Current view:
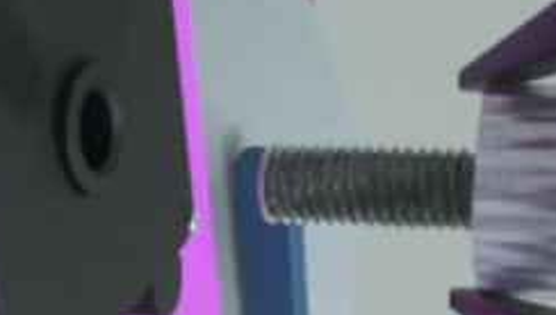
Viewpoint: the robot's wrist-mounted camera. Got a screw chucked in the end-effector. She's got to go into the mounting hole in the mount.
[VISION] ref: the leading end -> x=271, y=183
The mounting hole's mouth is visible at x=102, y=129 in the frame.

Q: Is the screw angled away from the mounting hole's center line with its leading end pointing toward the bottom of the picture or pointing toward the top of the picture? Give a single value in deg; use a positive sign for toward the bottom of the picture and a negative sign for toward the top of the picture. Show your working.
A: Leading end at x=271, y=183
50 mm back along its center line: x=531, y=191
If it were straight, that would be at x=530, y=192
The difference has a component of 1.6 px toward the top of the picture
At about 5.45 px/mm, that's 1.6 / 5.45 = 0.3 mm
Its rear end leans asin(0.3 / 50) = 0° that way
Answer: 0
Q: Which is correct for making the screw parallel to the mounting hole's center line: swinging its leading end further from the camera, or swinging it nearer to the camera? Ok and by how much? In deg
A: nearer, 7°
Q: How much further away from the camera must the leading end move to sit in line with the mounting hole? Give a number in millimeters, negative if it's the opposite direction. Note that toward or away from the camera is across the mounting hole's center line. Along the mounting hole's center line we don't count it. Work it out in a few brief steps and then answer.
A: Leading end at x=271, y=183, mounting hole at x=102, y=129
Gap along the axis ≈ 39.6 mm
Pushed straight in, it lands at x=82, y=177
Its miss has a component of 20.0 px nearer to the camera
Scale that way ≈ 2.25 px/mm
Offset = 20.0 / 2.25 = 8.9 mm
Answer: +8.9
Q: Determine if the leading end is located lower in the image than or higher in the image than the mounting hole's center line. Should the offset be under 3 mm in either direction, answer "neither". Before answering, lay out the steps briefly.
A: Leading end at x=271, y=183, mounting hole at x=102, y=129
Gap along the axis ≈ 39.6 mm
Pushed straight in, it lands at x=82, y=177
Its miss has a component of 47.8 px toward the bottom of the picture
Scale that way ≈ 4.81 px/mm
Offset = 47.8 / 4.81 = 9.9 mm
Answer: lower
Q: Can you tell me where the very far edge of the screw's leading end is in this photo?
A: x=283, y=182
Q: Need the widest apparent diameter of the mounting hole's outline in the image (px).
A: 82 px
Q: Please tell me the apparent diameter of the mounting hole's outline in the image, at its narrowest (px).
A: 37 px
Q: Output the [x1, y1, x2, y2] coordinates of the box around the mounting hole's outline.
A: [82, 88, 119, 170]
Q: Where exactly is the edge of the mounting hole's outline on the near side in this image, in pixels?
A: x=82, y=128
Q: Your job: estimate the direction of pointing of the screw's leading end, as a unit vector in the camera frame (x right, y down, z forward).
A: [-0.96, -0.05, 0.26]
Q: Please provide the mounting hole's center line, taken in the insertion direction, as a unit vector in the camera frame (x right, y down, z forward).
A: [-0.99, -0.04, 0.14]
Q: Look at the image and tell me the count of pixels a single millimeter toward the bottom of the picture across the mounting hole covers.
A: 4.7
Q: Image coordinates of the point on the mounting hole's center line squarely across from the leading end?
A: x=282, y=134
